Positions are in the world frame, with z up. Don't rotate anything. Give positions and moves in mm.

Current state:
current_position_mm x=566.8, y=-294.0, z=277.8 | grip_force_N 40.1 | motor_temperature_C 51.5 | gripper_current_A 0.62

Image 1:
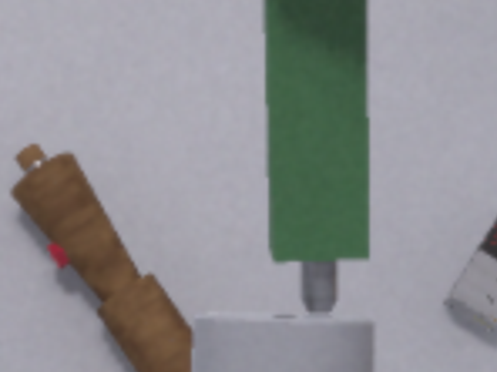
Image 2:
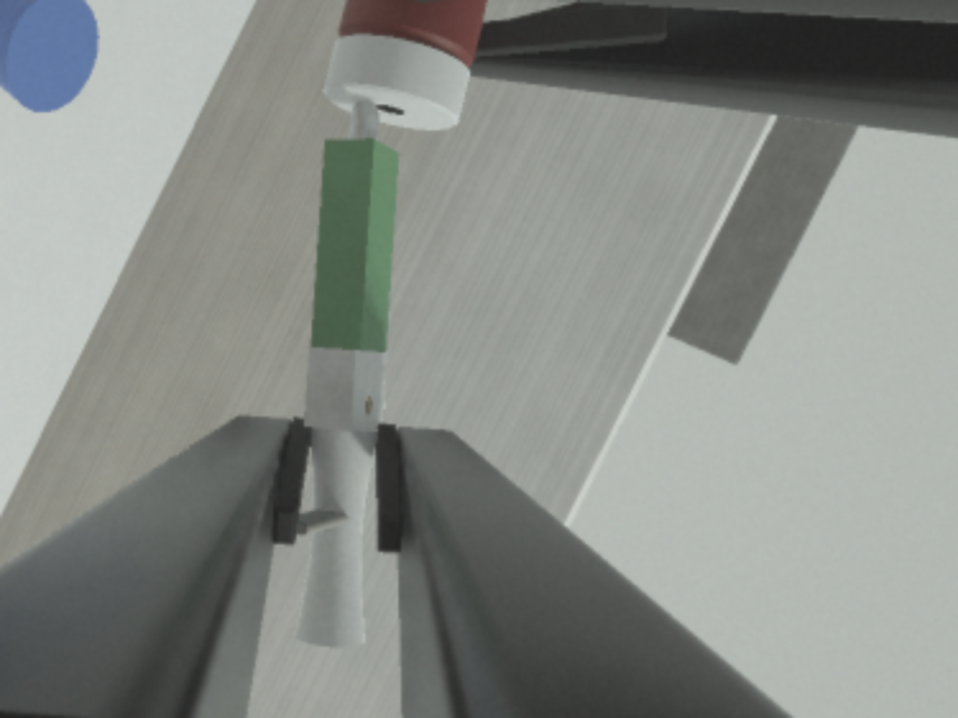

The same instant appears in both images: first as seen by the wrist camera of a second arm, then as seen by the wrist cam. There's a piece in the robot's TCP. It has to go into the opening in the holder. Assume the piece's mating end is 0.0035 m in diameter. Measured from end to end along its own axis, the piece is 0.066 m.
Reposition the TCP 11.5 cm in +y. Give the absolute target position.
x=566.8, y=-179.0, z=277.8
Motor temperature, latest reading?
51.5 C
